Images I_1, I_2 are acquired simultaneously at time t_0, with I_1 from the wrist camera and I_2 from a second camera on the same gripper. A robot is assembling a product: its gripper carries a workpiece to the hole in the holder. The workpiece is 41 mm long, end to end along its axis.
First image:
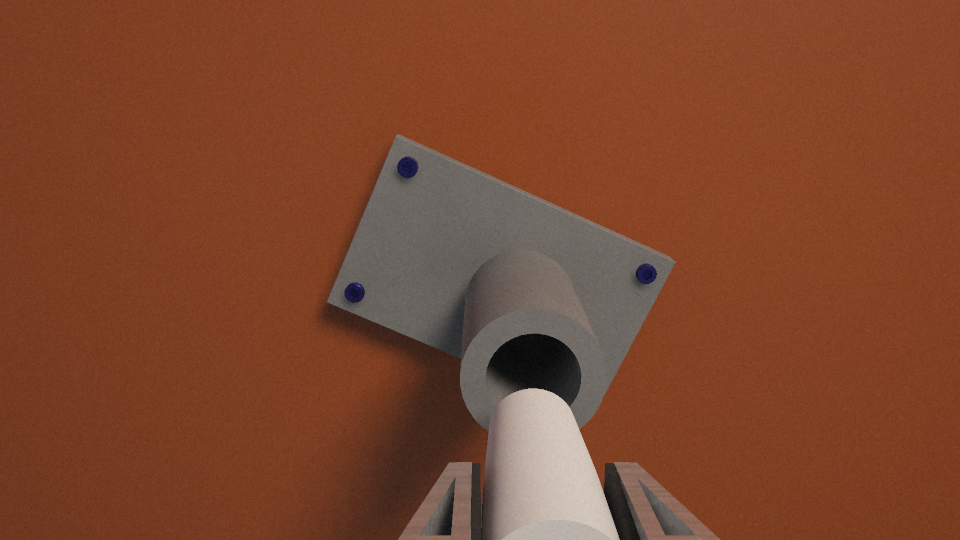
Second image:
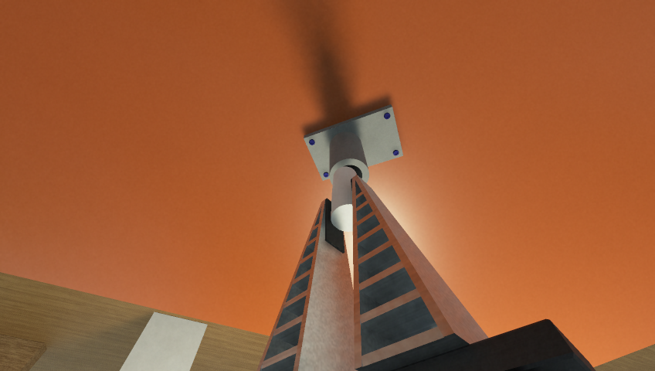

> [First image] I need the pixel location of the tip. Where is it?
(532, 428)
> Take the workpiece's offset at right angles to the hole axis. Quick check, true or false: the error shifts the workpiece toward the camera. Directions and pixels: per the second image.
True
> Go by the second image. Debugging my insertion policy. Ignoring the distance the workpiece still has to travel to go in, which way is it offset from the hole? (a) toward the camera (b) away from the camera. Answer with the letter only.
a
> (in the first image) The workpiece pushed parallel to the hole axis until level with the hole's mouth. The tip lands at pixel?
(529, 407)
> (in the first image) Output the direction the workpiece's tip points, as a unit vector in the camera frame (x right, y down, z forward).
[0.00, -0.26, 0.97]
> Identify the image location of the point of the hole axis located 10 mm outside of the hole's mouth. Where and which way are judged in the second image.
(350, 184)
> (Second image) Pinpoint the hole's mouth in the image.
(349, 176)
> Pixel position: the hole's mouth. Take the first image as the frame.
(533, 378)
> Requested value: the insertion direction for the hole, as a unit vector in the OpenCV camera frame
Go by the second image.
[0.03, -0.56, 0.83]
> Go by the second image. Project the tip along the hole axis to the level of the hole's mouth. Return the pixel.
(344, 170)
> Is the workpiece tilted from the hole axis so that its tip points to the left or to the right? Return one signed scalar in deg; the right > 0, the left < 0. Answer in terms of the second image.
0
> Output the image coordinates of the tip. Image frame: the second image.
(345, 176)
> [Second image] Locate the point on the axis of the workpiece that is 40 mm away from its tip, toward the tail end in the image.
(348, 216)
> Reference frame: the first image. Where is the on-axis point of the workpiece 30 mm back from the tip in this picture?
(547, 530)
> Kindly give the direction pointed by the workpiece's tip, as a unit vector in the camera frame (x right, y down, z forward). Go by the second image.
[0.03, -0.56, 0.83]
